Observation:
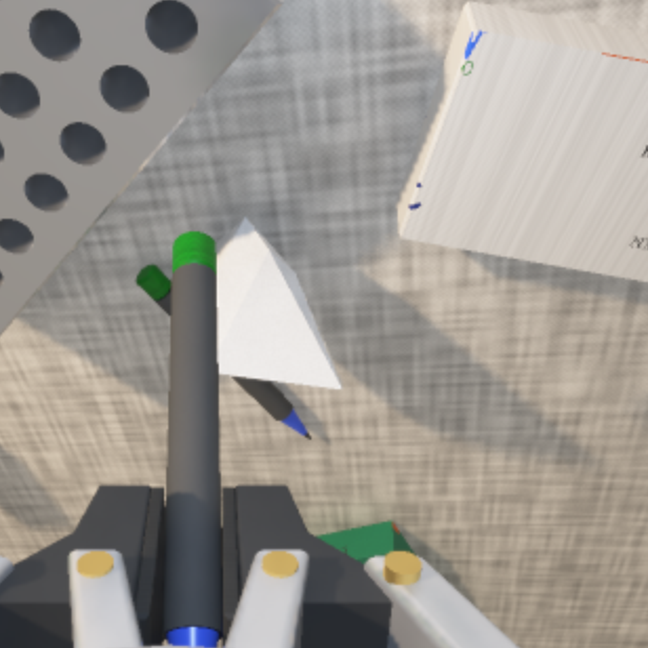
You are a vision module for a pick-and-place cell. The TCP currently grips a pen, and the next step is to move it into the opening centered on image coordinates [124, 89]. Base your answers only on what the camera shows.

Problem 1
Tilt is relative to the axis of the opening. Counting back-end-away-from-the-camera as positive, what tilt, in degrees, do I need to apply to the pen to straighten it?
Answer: -6 degrees
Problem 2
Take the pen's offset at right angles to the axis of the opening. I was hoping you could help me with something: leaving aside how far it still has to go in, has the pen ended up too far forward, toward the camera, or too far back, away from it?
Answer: back
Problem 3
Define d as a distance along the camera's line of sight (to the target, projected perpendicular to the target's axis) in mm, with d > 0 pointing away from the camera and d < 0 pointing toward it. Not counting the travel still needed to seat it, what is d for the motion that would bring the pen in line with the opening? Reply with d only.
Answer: -7.1
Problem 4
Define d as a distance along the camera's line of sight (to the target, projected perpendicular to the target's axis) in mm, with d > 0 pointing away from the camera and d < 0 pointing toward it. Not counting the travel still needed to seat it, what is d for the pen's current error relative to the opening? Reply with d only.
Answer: 7.1
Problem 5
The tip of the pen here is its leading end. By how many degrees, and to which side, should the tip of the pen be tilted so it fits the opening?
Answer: 10° to the right
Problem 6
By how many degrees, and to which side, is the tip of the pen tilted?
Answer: 10° to the left
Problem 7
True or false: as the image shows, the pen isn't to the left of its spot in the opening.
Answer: True
